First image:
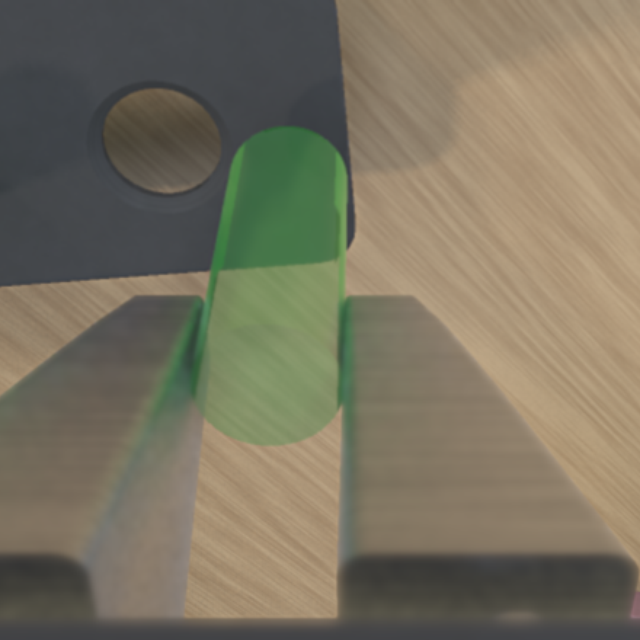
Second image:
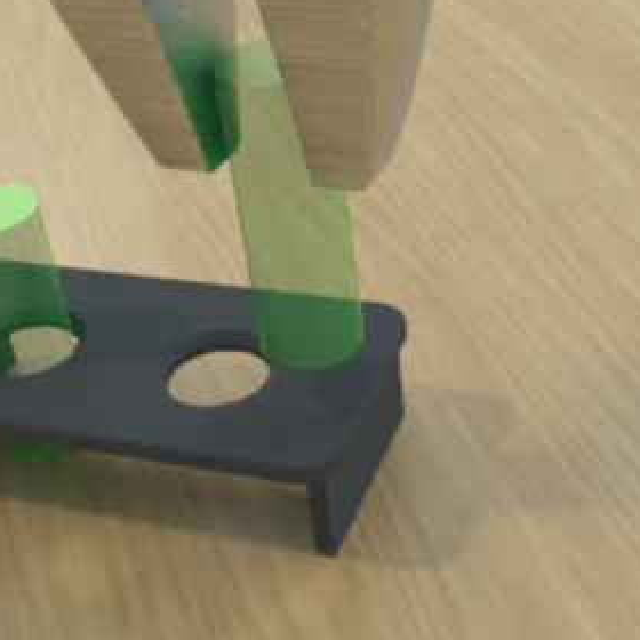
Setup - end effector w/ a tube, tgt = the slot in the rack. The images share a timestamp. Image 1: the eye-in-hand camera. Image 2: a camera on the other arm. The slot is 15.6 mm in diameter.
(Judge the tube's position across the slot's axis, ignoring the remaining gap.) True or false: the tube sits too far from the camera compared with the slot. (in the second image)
False
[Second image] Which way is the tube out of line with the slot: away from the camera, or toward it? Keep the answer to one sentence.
It is out of line toward the camera.
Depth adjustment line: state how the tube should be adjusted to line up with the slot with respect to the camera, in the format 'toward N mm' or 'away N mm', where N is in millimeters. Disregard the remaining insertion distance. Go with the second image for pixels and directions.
away 9.0 mm
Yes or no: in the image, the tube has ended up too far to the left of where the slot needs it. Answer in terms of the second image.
No
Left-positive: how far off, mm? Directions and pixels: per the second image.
-14.3 mm
